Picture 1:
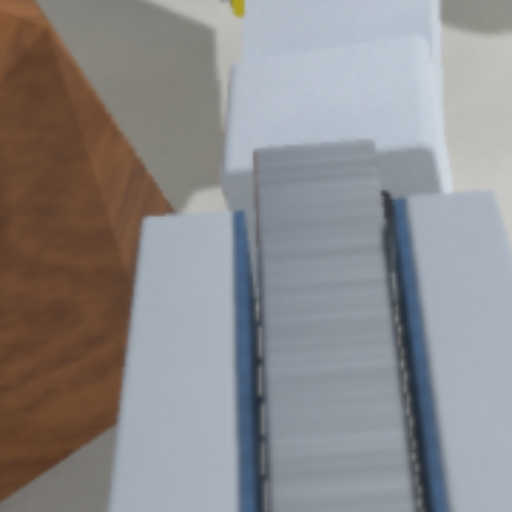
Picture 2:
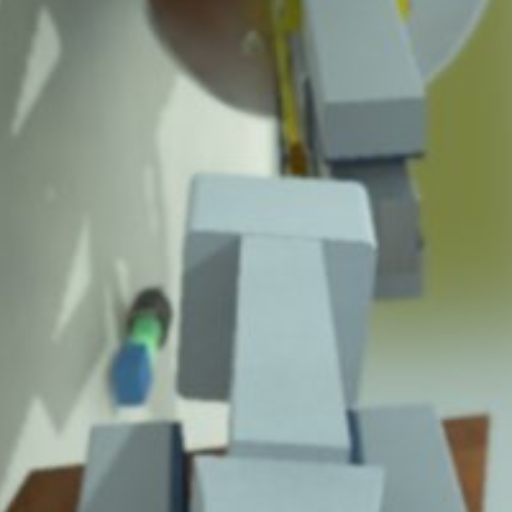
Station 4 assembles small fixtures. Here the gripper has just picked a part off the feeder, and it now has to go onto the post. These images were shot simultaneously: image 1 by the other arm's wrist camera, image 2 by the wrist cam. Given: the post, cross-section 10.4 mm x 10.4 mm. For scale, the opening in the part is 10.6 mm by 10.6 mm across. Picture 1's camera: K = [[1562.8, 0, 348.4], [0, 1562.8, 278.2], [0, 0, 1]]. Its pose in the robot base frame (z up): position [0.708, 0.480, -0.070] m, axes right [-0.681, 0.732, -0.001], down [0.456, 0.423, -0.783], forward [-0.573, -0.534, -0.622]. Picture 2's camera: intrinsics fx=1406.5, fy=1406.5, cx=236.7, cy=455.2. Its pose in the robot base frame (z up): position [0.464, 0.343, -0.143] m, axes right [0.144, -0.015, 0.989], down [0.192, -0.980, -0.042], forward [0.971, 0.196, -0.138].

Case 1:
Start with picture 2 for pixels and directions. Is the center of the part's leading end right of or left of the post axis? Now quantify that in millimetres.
left, 12.8 mm
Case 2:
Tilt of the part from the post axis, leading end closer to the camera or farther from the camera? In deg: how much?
farther, 3.7°
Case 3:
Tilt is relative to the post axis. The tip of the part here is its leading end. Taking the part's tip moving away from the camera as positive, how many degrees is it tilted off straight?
3.7°
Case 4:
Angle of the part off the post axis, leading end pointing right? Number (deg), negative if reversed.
1.1
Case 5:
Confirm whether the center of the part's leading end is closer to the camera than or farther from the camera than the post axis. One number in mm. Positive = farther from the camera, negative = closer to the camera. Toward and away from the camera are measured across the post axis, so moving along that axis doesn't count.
-3.6
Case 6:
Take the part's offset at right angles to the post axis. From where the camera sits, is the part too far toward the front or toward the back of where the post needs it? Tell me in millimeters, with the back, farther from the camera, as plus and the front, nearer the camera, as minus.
-3.6 mm
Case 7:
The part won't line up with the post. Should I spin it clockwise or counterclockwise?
Spin it 7.6° counterclockwise.
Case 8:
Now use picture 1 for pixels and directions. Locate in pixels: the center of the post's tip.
(317, 189)
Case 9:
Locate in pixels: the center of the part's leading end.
(344, 239)
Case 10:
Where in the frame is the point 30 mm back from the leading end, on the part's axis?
(343, 56)
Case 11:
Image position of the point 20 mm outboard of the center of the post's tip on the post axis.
(306, 51)
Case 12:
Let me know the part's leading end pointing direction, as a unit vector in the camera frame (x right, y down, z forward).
[0.00, 0.69, -0.73]
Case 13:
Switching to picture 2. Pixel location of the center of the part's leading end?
(271, 258)
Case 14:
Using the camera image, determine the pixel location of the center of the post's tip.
(376, 239)
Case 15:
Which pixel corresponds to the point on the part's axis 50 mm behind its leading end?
(277, 489)
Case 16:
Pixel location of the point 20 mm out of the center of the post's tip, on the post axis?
(394, 320)
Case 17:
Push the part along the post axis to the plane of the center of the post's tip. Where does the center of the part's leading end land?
(269, 230)
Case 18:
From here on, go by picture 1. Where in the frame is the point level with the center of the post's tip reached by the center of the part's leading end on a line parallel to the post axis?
(349, 293)
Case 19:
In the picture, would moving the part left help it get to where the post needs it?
Yes
